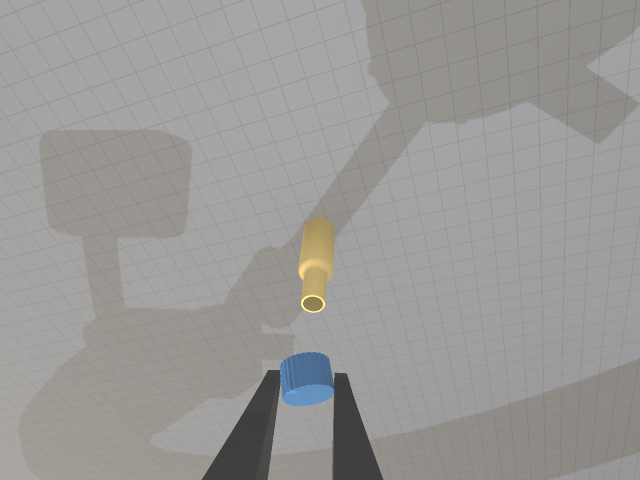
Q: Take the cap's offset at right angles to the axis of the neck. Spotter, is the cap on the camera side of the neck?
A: Yes

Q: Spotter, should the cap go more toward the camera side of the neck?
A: No

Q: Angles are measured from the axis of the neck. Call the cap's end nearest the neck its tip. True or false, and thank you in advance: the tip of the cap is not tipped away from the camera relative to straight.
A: True

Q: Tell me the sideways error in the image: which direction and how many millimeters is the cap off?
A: Left, 1.2 mm

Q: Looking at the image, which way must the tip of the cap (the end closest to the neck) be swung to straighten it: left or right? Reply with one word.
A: right
